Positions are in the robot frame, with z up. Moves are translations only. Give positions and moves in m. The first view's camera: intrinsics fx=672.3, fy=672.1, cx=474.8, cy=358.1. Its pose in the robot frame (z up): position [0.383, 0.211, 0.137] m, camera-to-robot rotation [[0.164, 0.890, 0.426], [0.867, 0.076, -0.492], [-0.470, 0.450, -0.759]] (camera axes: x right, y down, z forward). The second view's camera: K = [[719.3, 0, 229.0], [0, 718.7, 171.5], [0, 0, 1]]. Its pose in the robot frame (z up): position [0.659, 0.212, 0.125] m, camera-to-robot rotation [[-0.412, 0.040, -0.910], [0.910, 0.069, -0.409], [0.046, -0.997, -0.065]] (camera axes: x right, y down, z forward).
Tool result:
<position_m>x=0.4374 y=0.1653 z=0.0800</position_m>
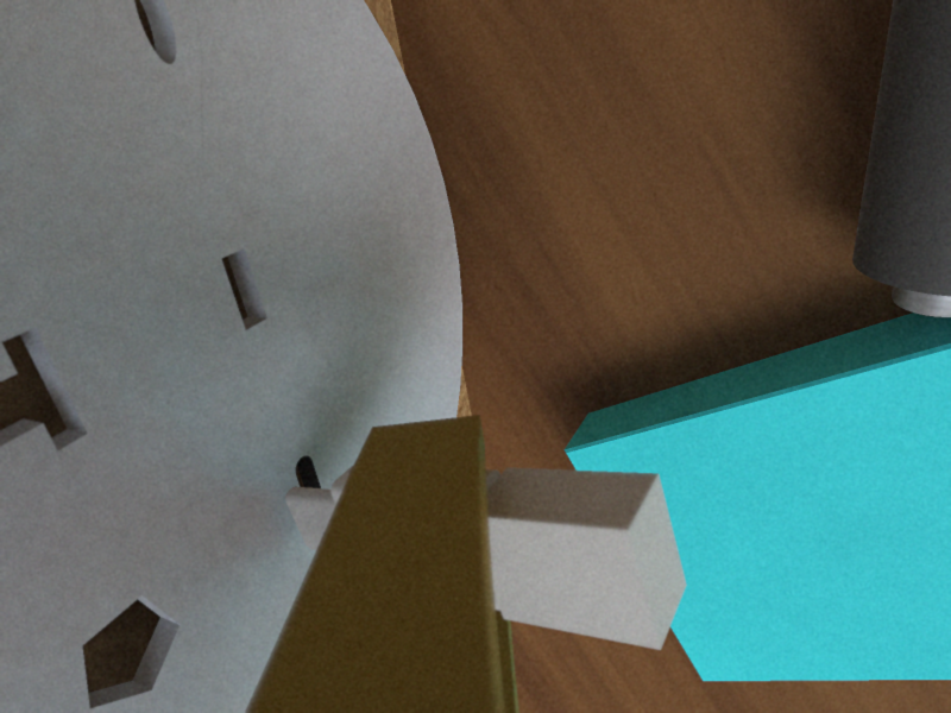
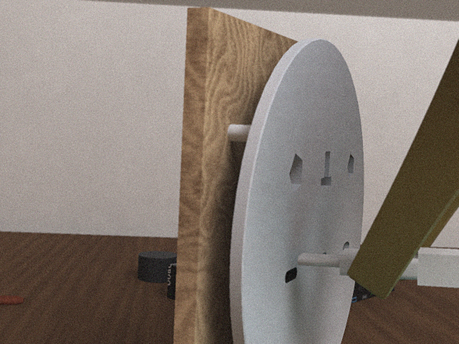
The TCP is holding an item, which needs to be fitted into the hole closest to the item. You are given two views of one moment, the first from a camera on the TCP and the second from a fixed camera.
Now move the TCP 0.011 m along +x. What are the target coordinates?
x=0.4484 y=0.1653 z=0.0800
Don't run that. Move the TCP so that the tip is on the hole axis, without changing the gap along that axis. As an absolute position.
x=0.4367 y=0.1653 z=0.0743
